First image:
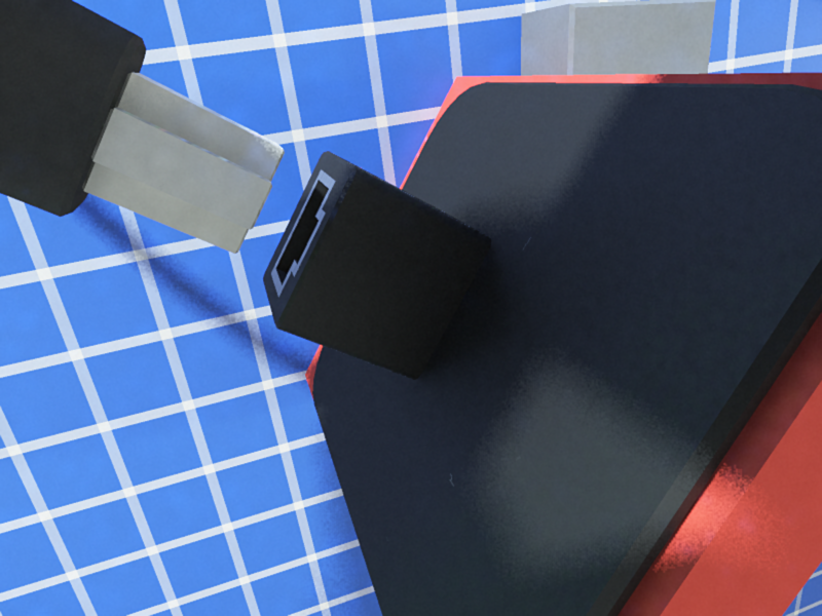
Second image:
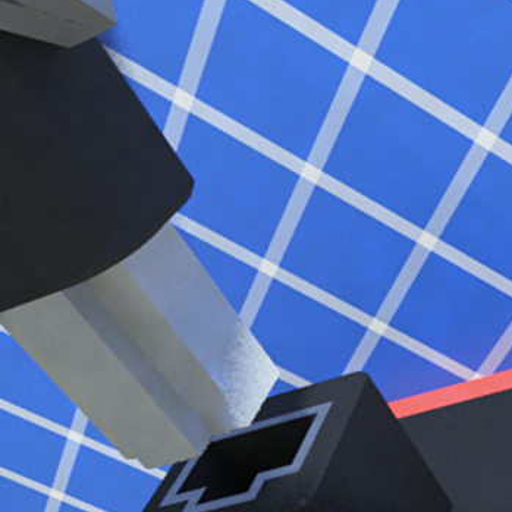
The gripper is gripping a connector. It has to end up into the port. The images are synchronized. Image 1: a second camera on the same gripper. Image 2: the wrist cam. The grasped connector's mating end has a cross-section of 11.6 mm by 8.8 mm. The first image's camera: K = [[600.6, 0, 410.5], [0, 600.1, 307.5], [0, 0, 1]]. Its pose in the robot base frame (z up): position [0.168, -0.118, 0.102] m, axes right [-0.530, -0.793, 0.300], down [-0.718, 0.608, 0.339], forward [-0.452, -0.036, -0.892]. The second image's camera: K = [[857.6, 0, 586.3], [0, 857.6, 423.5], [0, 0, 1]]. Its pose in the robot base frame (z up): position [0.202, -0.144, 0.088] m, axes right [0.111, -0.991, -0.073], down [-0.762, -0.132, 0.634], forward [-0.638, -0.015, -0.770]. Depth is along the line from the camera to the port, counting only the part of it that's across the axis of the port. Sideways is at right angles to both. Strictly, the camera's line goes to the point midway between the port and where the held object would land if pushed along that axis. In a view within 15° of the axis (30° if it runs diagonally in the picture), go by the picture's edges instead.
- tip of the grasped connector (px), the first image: x=258, y=198
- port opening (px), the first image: x=301, y=231
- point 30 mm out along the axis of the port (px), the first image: x=9, y=98
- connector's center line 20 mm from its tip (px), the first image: x=52, y=102
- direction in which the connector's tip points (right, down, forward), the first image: [0.83, 0.36, 0.42]
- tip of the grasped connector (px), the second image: x=206, y=418
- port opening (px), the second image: x=247, y=453
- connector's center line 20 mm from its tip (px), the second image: x=19, y=191
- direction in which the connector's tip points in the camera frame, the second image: [0.36, 0.74, 0.57]
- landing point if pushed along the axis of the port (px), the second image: x=251, y=473
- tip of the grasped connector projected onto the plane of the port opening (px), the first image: x=312, y=222
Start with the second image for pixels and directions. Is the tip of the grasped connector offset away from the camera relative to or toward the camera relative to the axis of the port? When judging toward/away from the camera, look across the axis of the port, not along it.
toward
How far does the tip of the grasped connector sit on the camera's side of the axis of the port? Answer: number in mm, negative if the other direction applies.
+3.5
